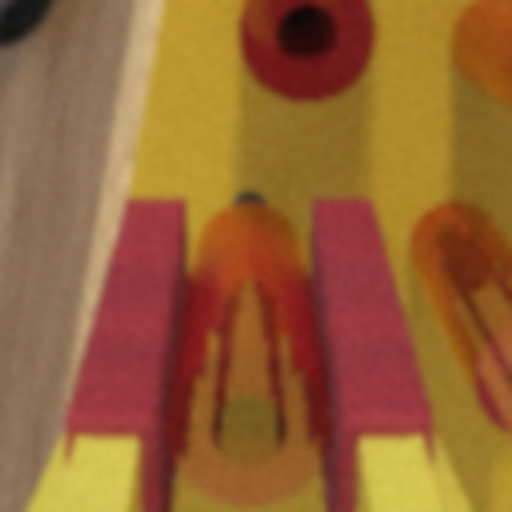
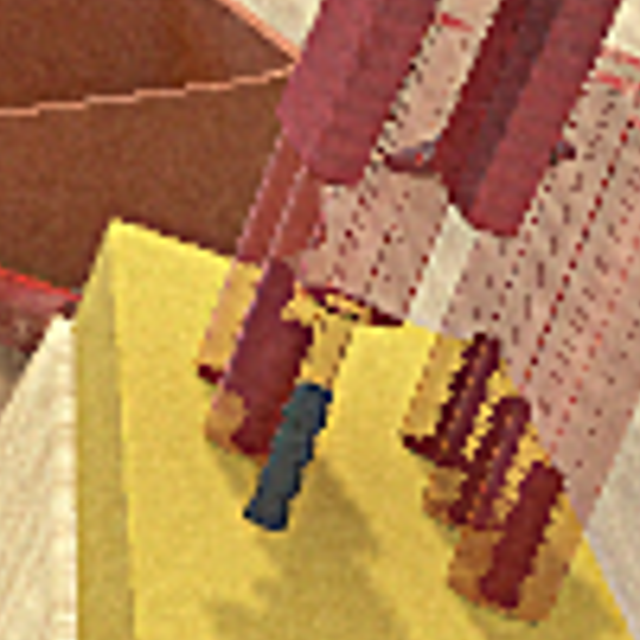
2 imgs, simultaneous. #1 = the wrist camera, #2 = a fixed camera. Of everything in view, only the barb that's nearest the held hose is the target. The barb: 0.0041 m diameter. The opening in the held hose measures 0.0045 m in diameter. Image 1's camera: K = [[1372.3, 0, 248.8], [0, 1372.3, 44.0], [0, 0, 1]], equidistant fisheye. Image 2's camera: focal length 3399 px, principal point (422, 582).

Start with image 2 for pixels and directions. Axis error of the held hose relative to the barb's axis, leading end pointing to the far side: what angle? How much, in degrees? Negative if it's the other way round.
0
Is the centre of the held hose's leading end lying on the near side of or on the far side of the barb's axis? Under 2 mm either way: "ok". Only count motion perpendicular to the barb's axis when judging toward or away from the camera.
ok
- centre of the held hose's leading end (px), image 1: (249, 256)
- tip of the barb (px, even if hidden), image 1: (249, 237)
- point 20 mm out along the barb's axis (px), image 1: (249, 290)
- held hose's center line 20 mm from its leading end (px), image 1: (249, 316)
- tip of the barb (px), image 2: (316, 387)
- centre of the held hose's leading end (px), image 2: (348, 306)
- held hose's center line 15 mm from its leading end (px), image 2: (409, 147)
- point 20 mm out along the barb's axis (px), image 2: (397, 178)
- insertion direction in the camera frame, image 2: [-0.36, 0.89, 0.27]
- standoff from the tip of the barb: 0.79 cm
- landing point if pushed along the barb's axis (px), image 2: (316, 387)
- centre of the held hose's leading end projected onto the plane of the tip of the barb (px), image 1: (249, 237)
